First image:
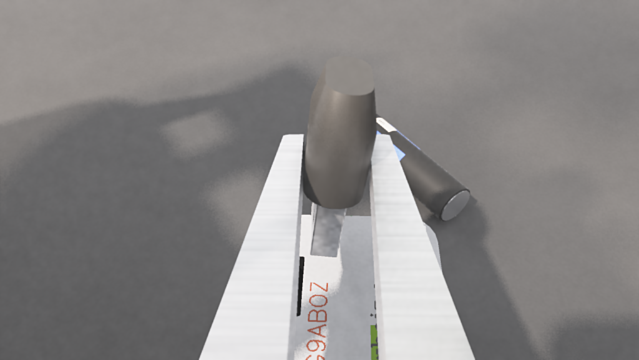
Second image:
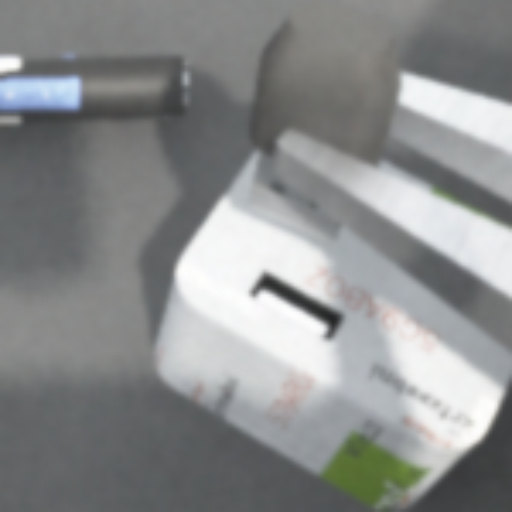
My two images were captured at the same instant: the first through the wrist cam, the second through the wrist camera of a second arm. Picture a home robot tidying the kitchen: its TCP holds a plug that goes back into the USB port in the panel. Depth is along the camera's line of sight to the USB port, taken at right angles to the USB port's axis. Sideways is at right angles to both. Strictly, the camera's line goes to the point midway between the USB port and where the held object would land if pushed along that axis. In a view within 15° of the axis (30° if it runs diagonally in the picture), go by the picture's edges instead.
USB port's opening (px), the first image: (289, 284)
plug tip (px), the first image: (323, 231)
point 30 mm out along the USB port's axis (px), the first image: (274, 167)
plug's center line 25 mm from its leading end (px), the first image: (344, 105)
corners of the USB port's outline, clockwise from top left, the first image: (279, 255), (305, 256), (300, 316), (272, 315)
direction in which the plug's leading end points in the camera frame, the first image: [-0.11, 0.77, 0.63]
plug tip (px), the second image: (298, 216)
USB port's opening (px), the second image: (296, 305)
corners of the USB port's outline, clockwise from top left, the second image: (263, 268), (346, 315), (330, 342), (246, 294)
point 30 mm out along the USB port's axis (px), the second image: (359, 176)
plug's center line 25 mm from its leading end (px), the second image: (332, 61)
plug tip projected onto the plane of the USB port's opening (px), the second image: (282, 252)
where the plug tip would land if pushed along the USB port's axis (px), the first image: (324, 260)
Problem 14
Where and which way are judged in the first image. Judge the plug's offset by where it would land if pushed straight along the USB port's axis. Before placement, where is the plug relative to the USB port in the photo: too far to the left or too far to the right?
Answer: It's too far to the right.
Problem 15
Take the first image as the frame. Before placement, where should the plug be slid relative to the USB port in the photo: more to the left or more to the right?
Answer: It should be slid more to the left.
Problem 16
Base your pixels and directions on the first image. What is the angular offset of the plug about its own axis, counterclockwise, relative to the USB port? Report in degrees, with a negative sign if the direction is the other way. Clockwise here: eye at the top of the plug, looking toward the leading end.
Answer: 1.2
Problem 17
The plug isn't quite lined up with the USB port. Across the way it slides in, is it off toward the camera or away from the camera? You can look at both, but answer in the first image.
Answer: away
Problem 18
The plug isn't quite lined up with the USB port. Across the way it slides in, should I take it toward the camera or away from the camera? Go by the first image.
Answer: toward
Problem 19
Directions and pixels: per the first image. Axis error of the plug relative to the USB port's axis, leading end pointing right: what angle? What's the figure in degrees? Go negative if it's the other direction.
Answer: -8.4
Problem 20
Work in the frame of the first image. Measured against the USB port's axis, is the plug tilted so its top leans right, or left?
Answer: right
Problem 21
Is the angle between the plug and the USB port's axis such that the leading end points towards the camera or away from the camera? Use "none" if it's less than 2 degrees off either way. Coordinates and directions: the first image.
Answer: towards
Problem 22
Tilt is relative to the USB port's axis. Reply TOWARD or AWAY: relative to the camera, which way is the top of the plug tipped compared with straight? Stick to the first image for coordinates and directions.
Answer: AWAY
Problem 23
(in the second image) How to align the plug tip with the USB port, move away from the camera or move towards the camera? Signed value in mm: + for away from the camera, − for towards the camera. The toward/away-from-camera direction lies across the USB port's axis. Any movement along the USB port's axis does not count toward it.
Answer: -6.6
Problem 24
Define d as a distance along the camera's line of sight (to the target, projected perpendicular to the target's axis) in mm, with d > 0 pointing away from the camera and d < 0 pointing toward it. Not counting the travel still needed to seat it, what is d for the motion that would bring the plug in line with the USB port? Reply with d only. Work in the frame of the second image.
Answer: -6.6
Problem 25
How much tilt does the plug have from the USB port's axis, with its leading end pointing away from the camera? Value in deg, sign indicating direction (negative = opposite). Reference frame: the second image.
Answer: -8.4
